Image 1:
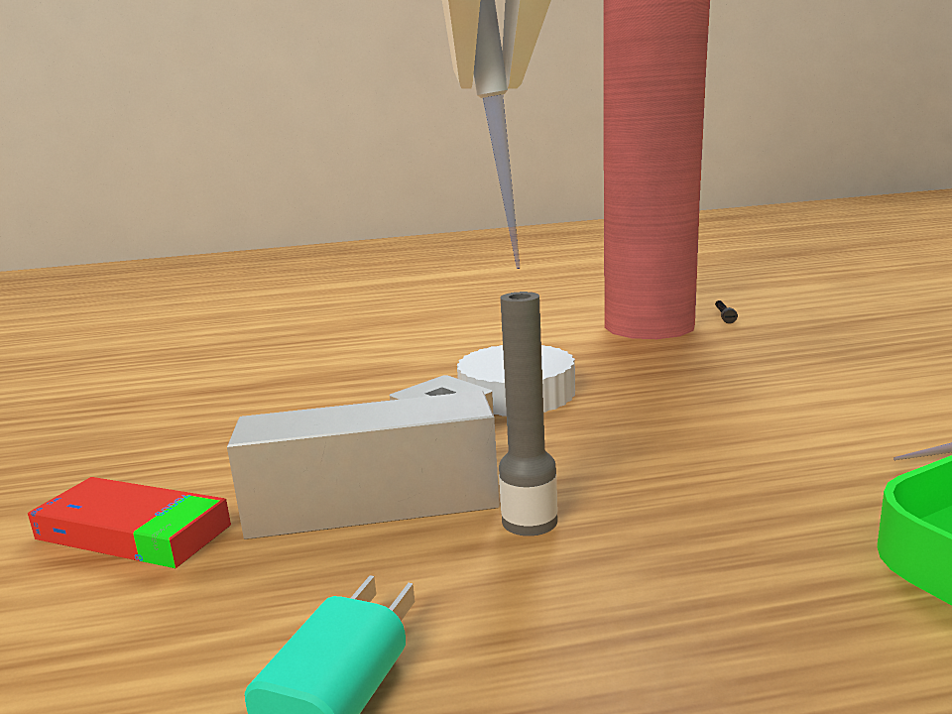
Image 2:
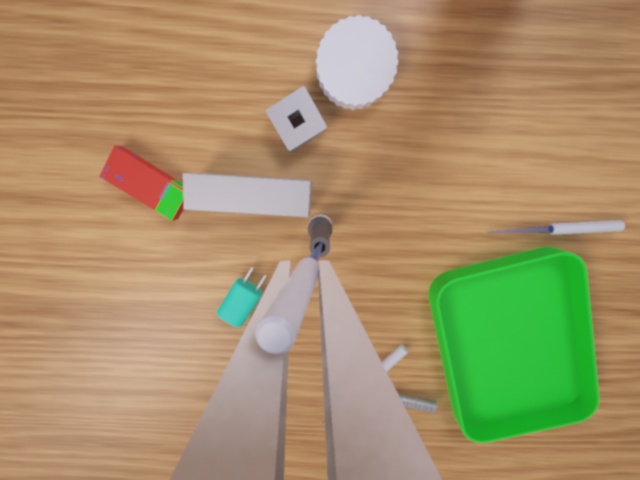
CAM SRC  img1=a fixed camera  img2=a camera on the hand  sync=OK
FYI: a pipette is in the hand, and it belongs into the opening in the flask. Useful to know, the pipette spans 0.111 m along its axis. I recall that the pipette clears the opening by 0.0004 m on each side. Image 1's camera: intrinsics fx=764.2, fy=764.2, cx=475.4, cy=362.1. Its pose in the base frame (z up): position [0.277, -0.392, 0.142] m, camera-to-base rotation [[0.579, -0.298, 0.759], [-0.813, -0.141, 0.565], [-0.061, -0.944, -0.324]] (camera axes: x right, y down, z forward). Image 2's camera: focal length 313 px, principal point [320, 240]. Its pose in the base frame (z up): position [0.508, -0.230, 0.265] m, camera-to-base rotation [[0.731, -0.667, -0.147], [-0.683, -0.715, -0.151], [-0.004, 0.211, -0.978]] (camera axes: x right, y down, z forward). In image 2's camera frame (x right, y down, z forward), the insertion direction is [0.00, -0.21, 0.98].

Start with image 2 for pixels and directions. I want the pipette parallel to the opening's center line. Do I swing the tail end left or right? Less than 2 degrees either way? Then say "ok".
right
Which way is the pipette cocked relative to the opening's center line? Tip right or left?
right
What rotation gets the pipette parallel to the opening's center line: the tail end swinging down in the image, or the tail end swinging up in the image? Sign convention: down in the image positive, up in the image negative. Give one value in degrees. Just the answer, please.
2
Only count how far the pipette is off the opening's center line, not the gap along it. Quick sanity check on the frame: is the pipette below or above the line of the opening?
Above
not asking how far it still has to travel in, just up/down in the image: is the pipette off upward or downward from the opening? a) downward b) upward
b
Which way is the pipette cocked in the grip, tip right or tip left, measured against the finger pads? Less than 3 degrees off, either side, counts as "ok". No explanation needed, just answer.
right
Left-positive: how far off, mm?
-1.0 mm
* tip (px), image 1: [518, 268]
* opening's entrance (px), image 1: [519, 296]
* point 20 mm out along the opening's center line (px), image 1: [517, 234]
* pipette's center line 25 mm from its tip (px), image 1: [506, 190]
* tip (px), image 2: [321, 243]
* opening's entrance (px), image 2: [319, 247]
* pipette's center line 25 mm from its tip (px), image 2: [316, 252]
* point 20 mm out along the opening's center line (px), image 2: [319, 256]
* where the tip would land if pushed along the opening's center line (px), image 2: [321, 240]
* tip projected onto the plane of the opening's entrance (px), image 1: [519, 292]
